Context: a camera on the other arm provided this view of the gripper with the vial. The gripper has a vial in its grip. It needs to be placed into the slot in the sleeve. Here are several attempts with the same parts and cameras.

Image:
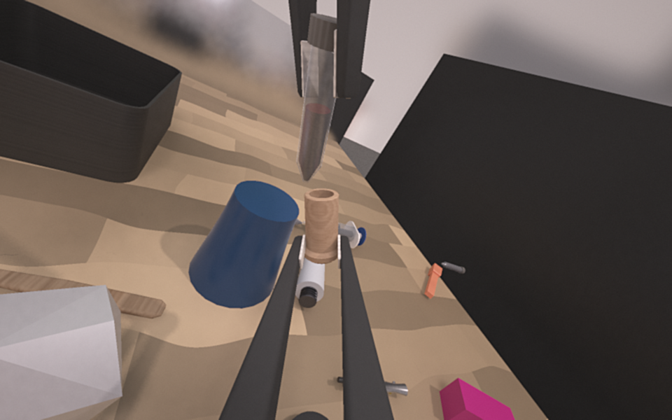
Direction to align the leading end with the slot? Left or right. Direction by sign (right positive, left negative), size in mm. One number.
6.3
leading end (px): [306, 181]

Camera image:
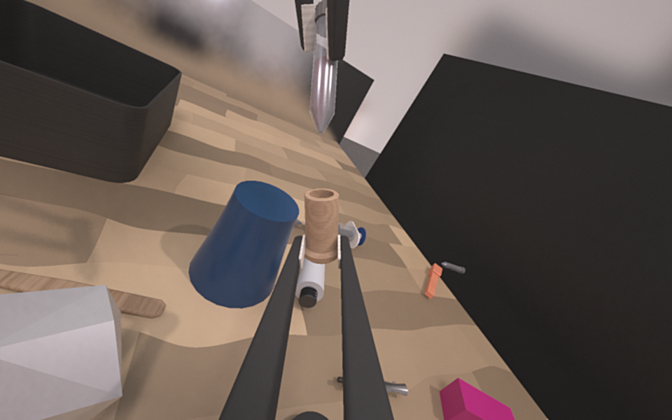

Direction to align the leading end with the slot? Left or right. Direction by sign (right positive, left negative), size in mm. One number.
0.3
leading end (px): [320, 132]

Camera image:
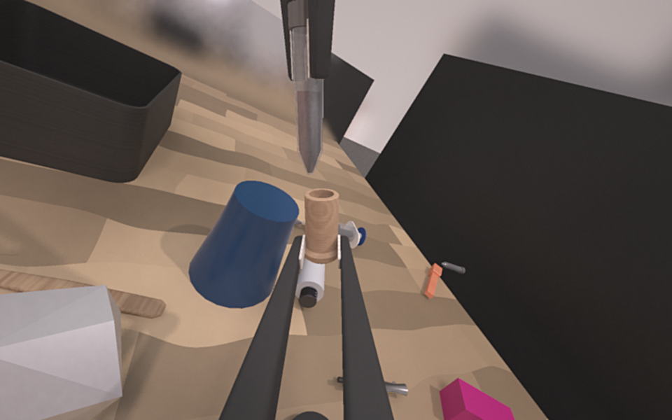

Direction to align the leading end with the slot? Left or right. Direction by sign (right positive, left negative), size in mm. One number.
4.5
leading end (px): [310, 174]

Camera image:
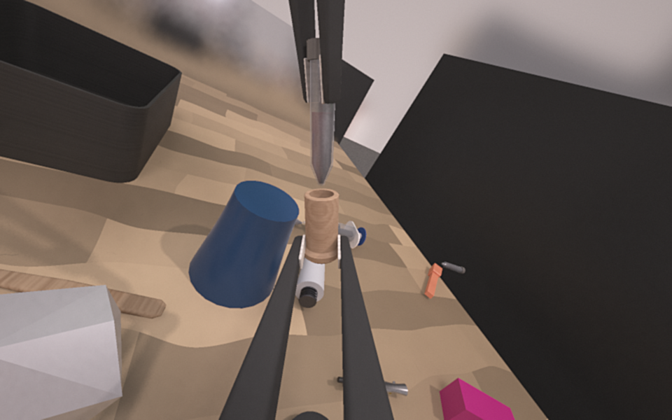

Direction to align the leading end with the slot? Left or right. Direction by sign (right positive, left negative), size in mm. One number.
0.2
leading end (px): [321, 185]
